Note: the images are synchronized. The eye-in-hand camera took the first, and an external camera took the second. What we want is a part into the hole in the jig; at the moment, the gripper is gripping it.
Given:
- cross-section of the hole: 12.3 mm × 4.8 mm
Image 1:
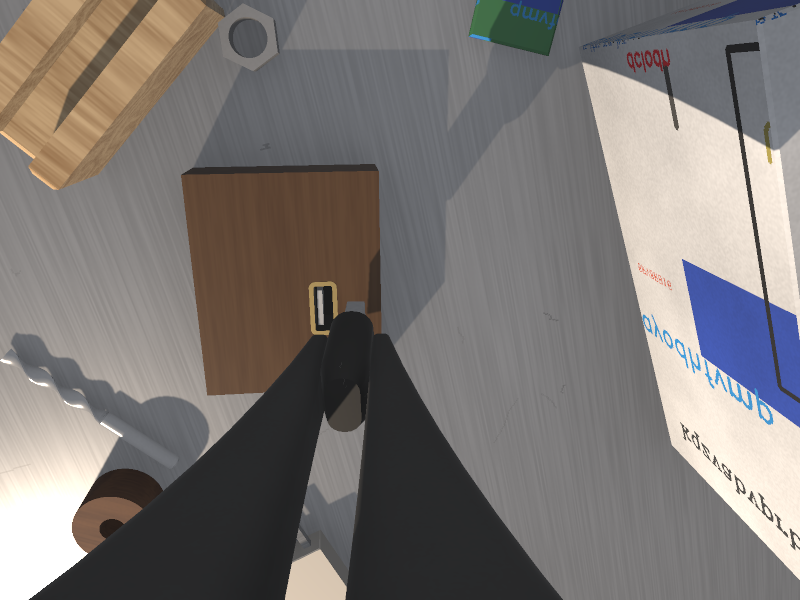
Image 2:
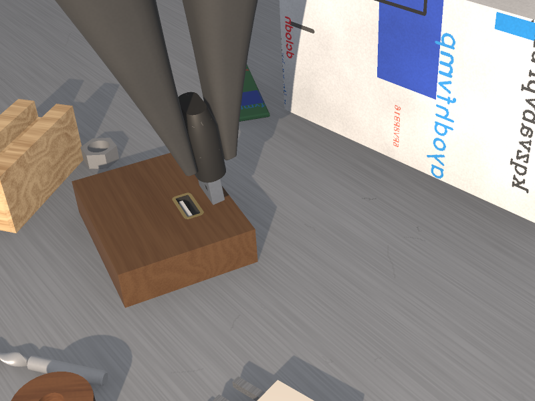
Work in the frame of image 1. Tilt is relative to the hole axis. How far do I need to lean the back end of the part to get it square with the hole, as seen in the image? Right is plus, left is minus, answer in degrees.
6°
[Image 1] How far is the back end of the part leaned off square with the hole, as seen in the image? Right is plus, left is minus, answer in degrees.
-6°
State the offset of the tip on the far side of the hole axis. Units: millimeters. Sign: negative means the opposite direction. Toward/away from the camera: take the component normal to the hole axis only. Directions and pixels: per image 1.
2.6
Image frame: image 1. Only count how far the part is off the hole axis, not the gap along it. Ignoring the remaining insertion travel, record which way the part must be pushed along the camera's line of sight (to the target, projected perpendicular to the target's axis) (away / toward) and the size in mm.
Toward, 2.6 mm
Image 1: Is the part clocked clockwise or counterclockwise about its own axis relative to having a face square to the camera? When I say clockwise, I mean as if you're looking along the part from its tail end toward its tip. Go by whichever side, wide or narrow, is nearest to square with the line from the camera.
counterclockwise
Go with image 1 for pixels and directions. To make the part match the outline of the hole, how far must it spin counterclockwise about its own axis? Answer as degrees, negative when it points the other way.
-1
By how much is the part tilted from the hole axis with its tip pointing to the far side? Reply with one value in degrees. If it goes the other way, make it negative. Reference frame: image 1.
-5
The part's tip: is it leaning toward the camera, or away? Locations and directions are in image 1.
toward
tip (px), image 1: [356, 322]
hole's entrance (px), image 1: [323, 308]
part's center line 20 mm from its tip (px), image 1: [350, 360]
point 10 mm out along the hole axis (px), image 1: [323, 322]
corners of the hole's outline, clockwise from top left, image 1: [313, 286], [332, 285], [334, 330], [315, 331]
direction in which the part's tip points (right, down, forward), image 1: [0.01, -0.41, 0.91]
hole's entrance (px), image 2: [187, 205]
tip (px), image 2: [212, 192]
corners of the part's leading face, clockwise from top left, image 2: [199, 185], [210, 180], [225, 200], [213, 205]
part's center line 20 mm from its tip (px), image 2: [201, 148]
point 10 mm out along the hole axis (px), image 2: [184, 182]
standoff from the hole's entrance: 4.2 mm
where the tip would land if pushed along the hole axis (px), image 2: [213, 202]
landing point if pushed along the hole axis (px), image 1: [356, 316]
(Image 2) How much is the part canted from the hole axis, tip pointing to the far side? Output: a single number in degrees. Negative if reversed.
7
